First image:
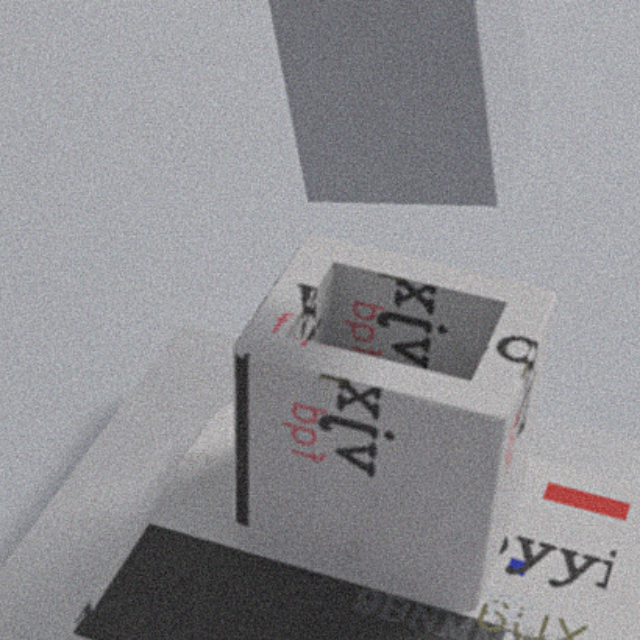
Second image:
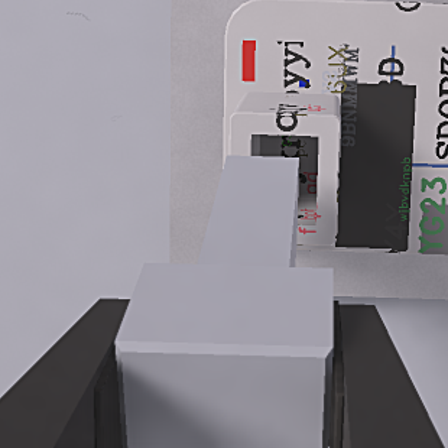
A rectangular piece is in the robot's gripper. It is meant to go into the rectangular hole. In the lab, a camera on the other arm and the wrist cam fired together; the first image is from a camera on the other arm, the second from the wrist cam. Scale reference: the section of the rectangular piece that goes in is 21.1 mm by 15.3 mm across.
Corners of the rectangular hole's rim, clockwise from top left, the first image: (333, 261), (507, 302), (471, 381), (286, 335)
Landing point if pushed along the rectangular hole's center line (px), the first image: (409, 301)
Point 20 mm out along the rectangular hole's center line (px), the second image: (278, 204)
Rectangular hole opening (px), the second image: (283, 180)
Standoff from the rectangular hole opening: 18 mm
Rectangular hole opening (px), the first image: (399, 318)
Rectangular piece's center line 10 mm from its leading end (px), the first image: (409, 84)

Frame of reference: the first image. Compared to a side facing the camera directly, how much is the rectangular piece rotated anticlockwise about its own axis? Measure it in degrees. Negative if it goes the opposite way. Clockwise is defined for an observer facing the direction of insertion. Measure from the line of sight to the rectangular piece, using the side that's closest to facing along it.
-21
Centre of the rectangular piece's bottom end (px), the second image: (262, 200)

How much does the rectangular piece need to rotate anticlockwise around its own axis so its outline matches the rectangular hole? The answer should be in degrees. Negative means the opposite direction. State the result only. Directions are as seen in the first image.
0
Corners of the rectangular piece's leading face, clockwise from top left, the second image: (226, 155), (298, 157), (296, 244), (227, 241)
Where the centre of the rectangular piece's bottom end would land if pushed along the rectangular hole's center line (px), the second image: (268, 179)
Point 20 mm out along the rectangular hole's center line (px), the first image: (412, 167)
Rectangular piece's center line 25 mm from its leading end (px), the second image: (252, 264)

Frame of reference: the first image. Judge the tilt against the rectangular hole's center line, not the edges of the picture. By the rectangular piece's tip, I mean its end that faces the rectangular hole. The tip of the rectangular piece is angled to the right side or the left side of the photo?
It is angled to the right side.

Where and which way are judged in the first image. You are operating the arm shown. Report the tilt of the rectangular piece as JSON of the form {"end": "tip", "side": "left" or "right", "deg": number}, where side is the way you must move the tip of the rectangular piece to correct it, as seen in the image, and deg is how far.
{"end": "tip", "side": "left", "deg": 12}

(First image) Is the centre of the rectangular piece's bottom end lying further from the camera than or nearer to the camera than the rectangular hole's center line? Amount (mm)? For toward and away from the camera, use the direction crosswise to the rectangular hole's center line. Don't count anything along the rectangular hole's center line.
Further, 3 mm

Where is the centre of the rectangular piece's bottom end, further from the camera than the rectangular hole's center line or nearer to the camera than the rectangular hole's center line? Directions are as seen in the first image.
Further

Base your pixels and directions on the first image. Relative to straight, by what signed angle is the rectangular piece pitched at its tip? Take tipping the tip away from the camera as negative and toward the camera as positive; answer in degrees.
+3°

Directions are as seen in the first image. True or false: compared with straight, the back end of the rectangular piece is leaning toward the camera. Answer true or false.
false
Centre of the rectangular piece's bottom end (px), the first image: (421, 169)
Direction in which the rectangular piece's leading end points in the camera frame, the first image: [0.18, 0.79, 0.59]
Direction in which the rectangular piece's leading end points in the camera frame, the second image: [0.00, -0.37, 0.93]
